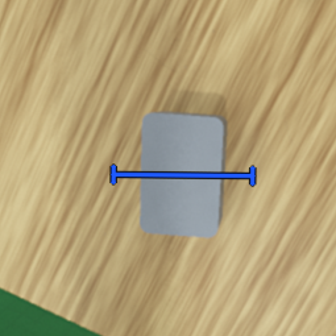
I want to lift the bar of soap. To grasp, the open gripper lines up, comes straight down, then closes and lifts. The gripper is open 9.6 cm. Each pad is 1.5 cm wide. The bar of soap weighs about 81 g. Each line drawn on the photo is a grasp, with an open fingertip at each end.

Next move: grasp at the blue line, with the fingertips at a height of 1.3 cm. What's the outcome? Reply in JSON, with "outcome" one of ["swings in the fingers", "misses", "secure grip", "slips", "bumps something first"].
{"outcome": "secure grip"}
